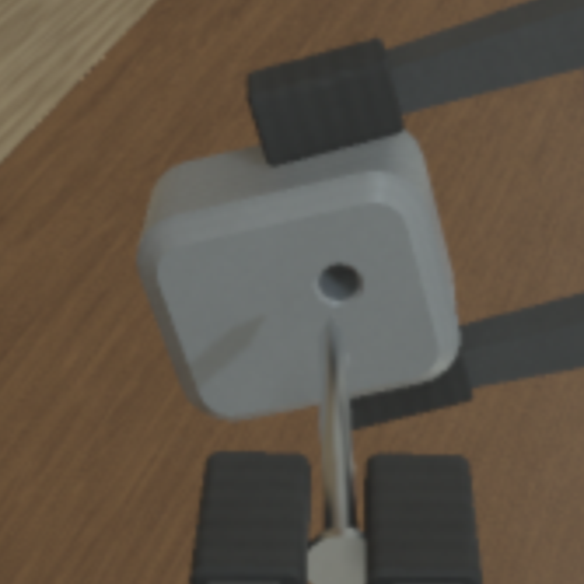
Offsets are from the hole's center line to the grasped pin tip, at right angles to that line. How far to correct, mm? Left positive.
-0.8 mm
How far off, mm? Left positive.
0.8 mm
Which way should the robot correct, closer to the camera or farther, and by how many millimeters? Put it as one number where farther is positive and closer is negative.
+2.7 mm
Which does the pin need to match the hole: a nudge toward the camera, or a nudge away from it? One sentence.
It needs a nudge away from the camera.
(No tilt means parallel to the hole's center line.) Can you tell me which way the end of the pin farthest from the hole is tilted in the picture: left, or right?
Right
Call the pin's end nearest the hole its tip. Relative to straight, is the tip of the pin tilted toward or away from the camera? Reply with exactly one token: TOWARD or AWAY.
TOWARD
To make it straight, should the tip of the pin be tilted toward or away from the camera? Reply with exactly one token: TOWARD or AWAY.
AWAY
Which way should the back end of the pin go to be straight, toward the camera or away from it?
Toward the camera, by 2°.
